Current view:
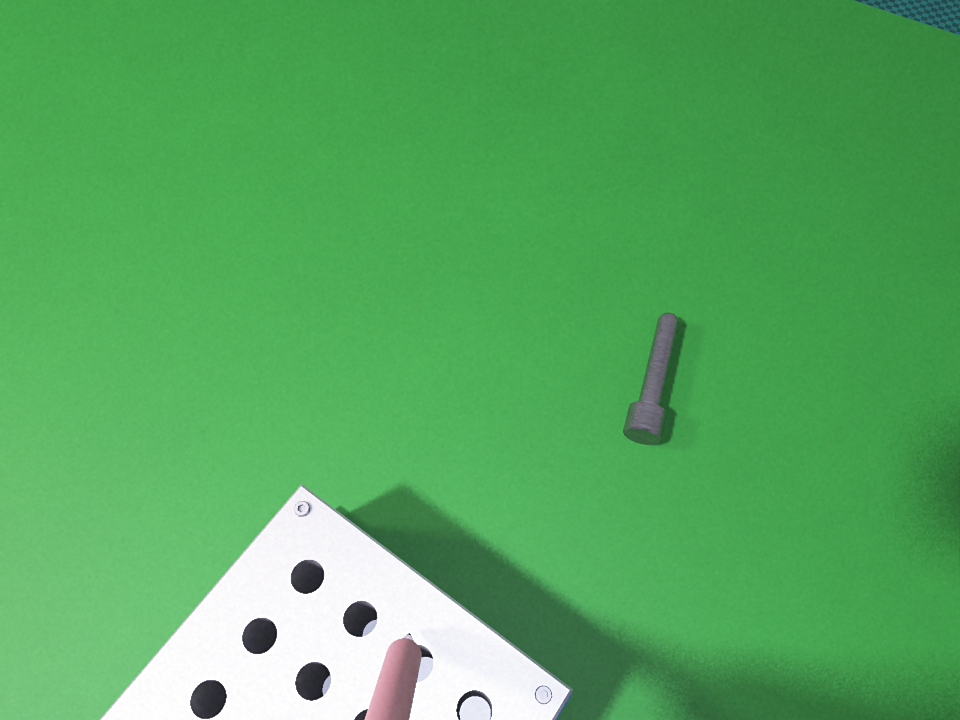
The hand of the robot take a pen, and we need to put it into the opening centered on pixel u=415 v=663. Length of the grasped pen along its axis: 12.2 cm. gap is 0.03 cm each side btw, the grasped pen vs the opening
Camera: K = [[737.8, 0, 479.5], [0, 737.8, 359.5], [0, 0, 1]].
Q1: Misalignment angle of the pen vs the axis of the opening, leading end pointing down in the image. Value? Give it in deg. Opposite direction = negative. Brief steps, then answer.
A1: Leading end at (409, 634)
30 mm back along its center line: (395, 687)
If it were straight, that would be at (397, 618)
The difference has a component of 67.7 px down in the image
At about 5.02 px/mm, that's 67.7 / 5.02 = 13.5 mm
Its rear end leans asin(13.5 / 30) = 27° that way, so its leading end points up in the image
=> -27
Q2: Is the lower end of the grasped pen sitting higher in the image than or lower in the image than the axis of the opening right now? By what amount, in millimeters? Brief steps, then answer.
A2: Leading end at (409, 634), opening at (415, 663)
Gap along the axis ≈ 4.7 mm
Pushed straight in, it lands at (410, 636)
Its miss has a component of 26.4 px up in the image
Scale that way ≈ 4.18 px/mm
Offset = 26.4 / 4.18 = 6.3 mm
=> 6.3 mm higher
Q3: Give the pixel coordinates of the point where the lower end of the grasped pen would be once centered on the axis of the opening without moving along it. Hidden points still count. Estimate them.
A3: (414, 661)
